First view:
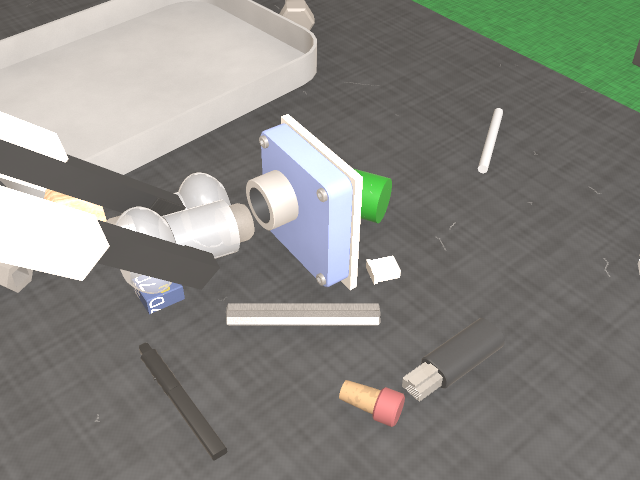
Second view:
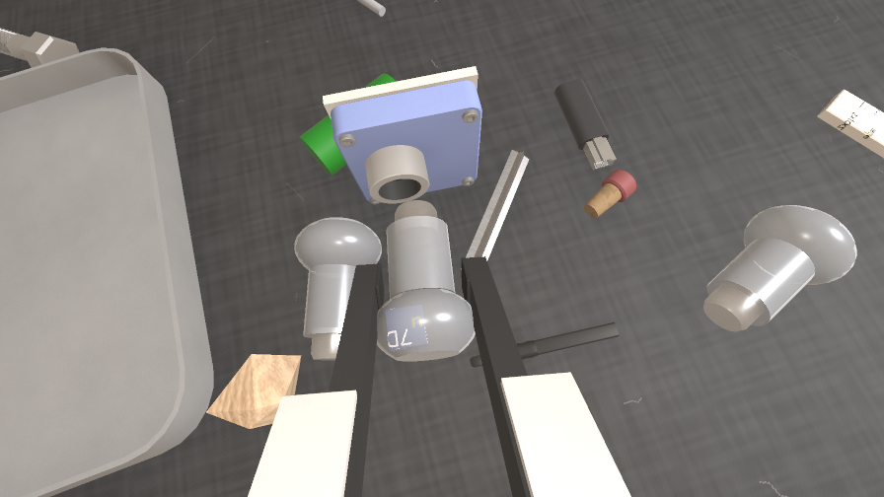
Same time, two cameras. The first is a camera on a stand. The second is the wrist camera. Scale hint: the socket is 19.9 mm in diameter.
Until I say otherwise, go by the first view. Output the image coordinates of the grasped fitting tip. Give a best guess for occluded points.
(247, 220)

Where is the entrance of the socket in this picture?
(259, 205)

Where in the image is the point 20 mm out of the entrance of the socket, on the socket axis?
(225, 220)

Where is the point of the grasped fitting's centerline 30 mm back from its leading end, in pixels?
(191, 236)

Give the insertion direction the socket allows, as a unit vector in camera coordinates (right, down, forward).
[0.82, -0.39, 0.42]

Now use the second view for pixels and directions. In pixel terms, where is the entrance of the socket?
(400, 189)

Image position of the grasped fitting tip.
(415, 209)

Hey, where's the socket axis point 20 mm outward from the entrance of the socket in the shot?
(407, 229)

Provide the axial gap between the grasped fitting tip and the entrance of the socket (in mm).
10.7 mm

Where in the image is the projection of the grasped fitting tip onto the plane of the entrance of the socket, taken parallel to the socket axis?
(411, 188)

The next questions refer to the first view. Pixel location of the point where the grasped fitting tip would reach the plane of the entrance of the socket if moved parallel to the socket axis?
(265, 212)

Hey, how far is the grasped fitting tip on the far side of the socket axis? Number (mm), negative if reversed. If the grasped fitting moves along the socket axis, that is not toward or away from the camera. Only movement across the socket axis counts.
-3.0

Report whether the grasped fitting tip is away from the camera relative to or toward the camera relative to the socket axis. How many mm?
Toward, 3.0 mm

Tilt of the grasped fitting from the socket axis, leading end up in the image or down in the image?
Down

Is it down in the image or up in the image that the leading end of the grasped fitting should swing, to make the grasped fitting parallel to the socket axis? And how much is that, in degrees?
Up, 7°

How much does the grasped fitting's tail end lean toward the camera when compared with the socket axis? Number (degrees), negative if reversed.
-1
